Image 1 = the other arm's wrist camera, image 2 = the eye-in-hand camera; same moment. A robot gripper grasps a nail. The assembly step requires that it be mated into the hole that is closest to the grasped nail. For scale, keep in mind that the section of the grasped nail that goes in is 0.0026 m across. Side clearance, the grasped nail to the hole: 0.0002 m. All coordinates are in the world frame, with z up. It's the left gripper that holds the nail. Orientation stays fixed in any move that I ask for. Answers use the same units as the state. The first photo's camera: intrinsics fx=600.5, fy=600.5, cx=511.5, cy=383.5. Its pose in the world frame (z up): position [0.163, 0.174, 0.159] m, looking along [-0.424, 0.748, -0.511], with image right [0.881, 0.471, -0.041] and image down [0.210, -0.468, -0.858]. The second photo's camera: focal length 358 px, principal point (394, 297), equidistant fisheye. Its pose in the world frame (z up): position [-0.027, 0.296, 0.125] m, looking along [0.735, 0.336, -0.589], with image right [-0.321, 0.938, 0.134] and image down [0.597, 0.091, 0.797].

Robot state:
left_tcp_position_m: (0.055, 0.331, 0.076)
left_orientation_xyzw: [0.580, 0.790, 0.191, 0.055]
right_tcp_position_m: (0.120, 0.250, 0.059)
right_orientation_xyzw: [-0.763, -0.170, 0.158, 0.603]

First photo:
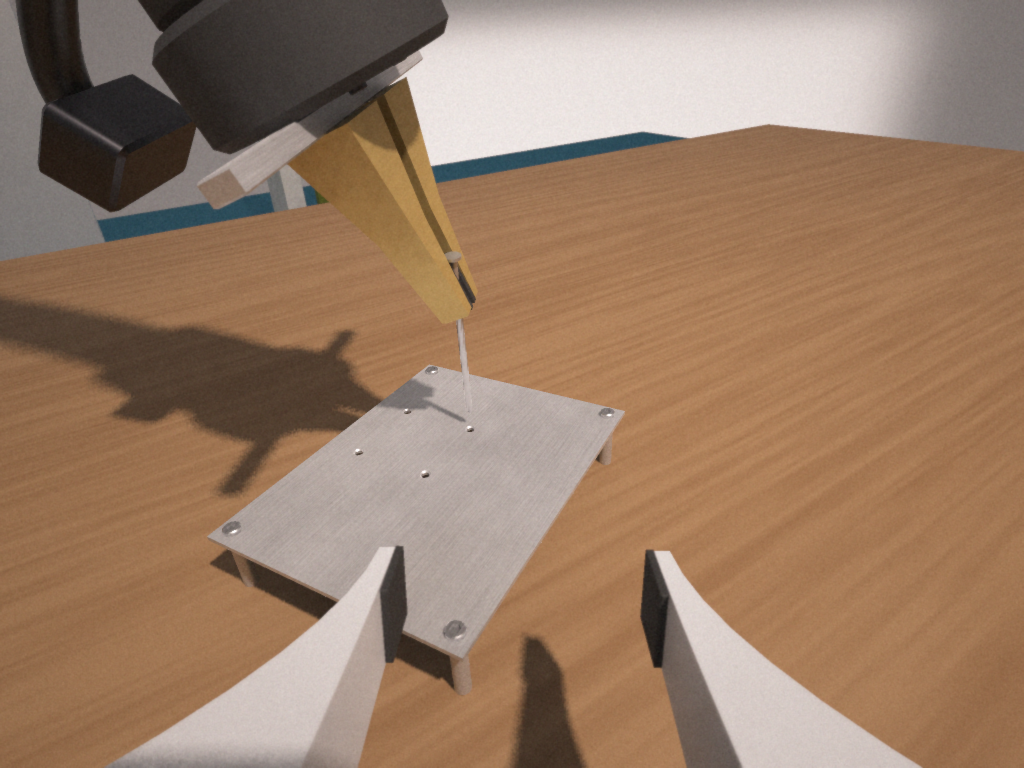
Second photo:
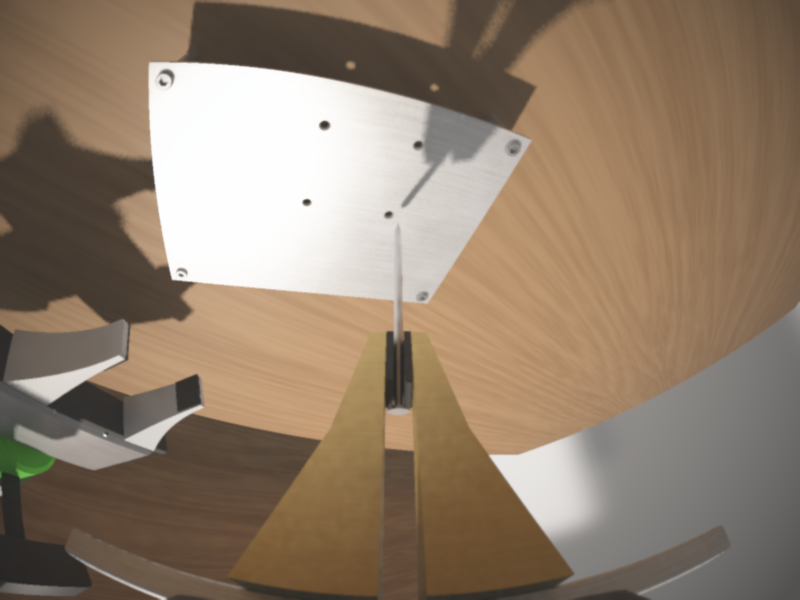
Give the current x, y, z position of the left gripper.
(0.055, 0.331, 0.076)
